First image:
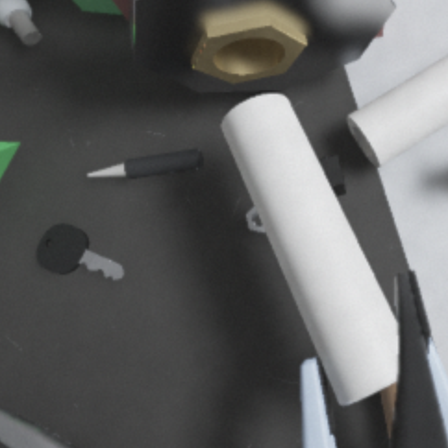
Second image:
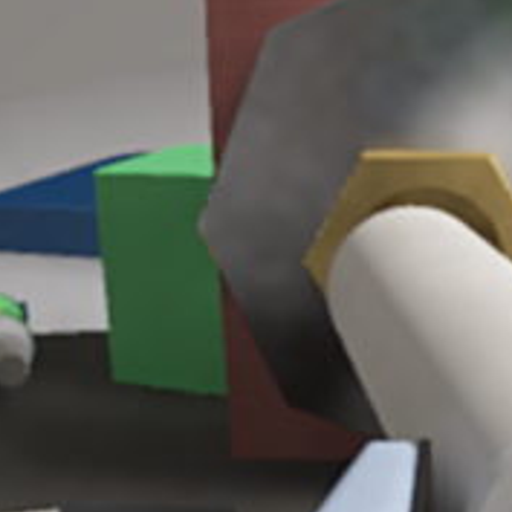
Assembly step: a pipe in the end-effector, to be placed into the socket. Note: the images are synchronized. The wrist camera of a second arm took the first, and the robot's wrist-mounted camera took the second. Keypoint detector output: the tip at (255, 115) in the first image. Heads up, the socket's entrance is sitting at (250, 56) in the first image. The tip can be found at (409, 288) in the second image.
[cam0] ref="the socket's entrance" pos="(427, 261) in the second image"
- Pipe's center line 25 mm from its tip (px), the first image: (278, 165)
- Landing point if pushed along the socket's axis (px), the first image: (245, 55)
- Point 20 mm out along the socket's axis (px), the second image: (422, 287)
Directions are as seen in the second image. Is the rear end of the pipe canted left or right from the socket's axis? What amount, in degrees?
Right, 13°
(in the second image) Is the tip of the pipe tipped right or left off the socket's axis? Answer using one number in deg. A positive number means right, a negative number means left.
-13
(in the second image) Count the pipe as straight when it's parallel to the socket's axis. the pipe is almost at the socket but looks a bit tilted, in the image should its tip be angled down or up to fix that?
its tip should be angled up.
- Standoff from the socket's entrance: 29.3 mm
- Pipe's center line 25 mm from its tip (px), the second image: (435, 321)
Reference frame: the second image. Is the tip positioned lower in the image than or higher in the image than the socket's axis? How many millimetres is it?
Higher, 2.4 mm
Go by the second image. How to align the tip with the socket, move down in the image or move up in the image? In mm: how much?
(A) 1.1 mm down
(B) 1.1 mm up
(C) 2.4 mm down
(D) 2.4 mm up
C
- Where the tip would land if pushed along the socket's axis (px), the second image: (418, 250)
